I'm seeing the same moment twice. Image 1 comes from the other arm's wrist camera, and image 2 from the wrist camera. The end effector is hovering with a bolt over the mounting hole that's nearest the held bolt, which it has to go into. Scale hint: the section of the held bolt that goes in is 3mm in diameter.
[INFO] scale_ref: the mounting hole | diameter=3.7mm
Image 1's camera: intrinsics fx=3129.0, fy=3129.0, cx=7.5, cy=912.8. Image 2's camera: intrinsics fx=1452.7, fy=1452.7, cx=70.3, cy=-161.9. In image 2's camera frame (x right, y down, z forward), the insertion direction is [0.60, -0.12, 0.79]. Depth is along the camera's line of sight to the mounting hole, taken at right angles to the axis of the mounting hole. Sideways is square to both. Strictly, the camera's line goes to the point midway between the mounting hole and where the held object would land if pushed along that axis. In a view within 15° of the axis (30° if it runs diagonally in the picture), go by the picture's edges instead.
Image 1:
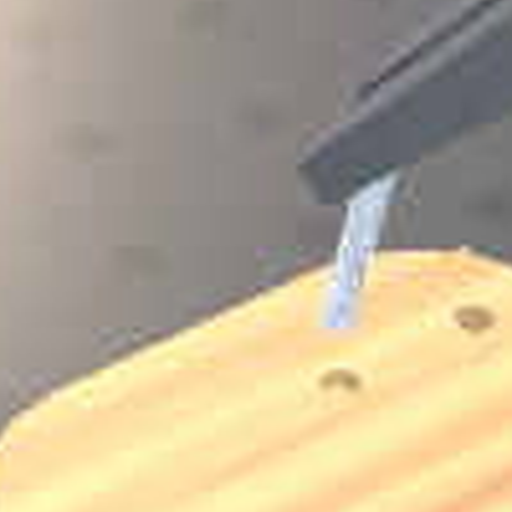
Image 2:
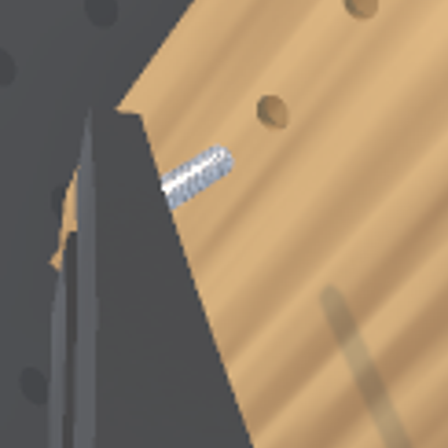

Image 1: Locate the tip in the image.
[335, 323]
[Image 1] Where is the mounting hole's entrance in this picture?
[341, 383]
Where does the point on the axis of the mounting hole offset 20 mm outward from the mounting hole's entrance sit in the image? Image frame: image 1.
[368, 203]
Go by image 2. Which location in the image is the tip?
[220, 159]
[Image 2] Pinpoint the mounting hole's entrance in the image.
[272, 112]
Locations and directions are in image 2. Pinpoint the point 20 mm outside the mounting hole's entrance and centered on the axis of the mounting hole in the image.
[162, 174]
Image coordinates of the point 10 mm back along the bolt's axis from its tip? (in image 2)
[172, 190]
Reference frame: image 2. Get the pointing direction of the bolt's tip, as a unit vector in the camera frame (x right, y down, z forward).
[0.52, -0.08, 0.85]
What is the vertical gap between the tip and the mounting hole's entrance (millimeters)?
8.5
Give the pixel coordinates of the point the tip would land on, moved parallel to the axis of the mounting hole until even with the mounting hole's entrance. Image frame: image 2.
[264, 134]
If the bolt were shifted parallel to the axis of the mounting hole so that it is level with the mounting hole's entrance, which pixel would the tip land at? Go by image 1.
[324, 398]
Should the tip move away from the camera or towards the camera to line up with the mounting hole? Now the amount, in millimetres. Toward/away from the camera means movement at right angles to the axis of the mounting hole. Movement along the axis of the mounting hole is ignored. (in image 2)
2.2 mm towards
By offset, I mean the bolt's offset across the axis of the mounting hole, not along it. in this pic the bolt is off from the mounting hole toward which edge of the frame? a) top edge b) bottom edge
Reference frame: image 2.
b
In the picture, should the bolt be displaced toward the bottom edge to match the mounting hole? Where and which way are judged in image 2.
No
